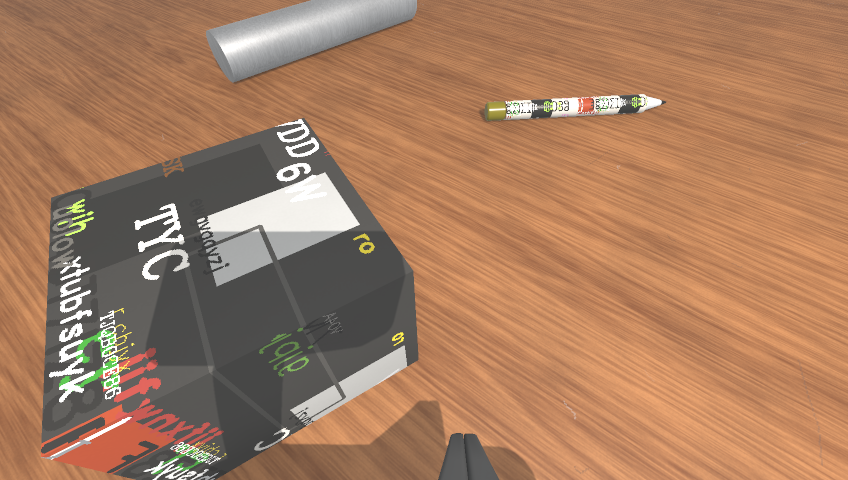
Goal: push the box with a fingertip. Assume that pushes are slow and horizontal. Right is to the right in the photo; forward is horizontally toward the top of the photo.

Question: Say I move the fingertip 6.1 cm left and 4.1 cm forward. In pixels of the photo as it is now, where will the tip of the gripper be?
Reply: [292, 319]

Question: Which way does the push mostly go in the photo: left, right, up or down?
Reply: left

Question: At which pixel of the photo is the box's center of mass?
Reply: [253, 287]

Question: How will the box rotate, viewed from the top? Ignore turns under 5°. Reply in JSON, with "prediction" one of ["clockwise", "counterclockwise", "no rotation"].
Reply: {"prediction": "no rotation"}
